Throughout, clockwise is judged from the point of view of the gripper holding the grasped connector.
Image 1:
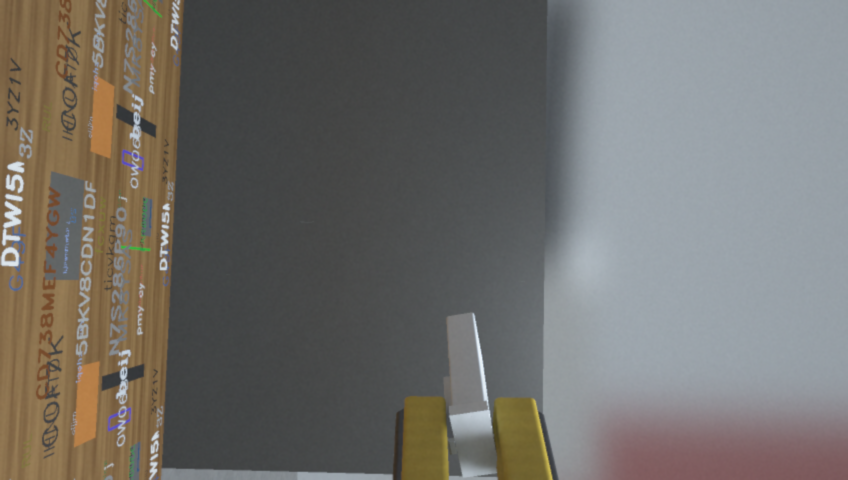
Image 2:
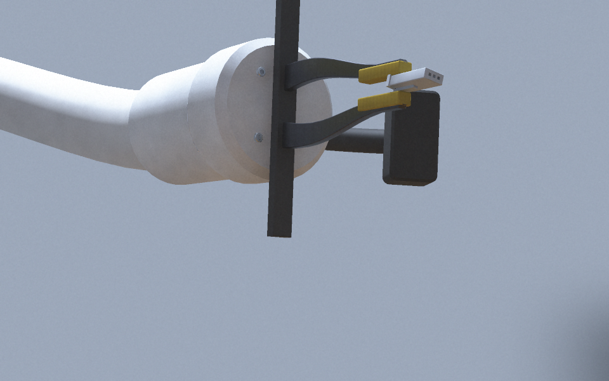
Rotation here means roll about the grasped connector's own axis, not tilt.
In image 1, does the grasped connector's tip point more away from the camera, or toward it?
away
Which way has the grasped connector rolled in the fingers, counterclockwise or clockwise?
counterclockwise
